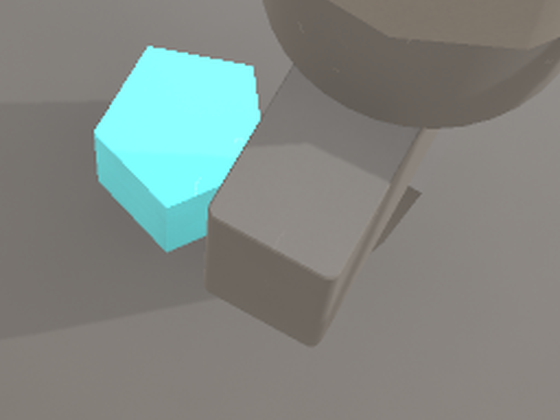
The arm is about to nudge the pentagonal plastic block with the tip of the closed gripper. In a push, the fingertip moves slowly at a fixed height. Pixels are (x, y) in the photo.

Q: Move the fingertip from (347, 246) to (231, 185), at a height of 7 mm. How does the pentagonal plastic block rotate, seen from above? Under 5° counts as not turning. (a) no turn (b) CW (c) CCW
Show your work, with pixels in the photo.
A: In the photo, it goes mostly left.
The center of mass is at (184, 148). Projected to the push's height, it's at (184, 162).
The push's line passes through the center of mass.
Pushing left, through the center of mass, slides it with almost no turn.
Answer: a
